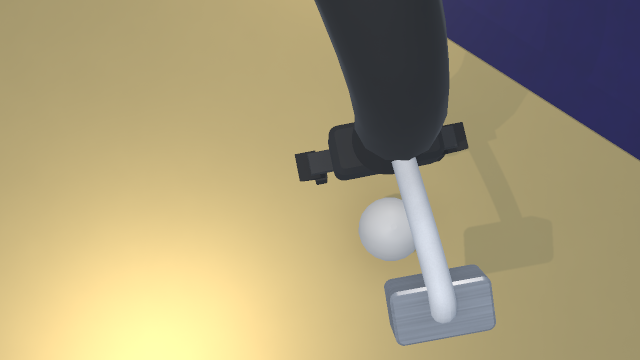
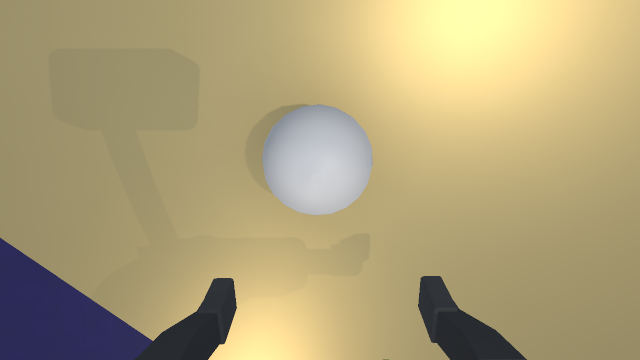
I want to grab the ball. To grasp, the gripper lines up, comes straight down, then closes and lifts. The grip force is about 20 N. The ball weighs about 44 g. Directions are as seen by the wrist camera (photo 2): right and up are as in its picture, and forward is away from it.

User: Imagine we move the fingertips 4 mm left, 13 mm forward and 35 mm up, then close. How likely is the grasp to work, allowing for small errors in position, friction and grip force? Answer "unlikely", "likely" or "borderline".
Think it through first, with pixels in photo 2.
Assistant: Open fingertips: (233, 213) and (403, 211)
Their height above the table: 34 mm
Way in: clear.
The fingers overlap it by 12 mm from their tips.
They meet a corner or a slope.
That's too steep for friction to hold.
Answer: unlikely
